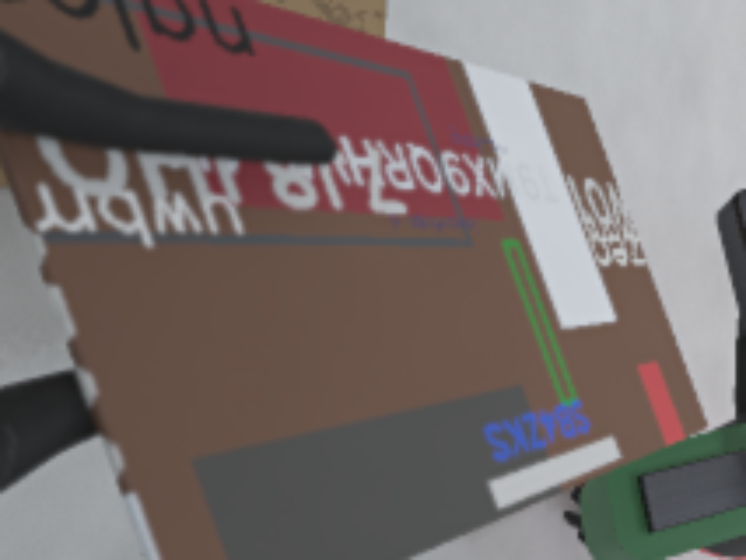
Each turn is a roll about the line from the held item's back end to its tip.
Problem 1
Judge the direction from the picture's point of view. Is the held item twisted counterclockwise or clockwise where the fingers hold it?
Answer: Counterclockwise
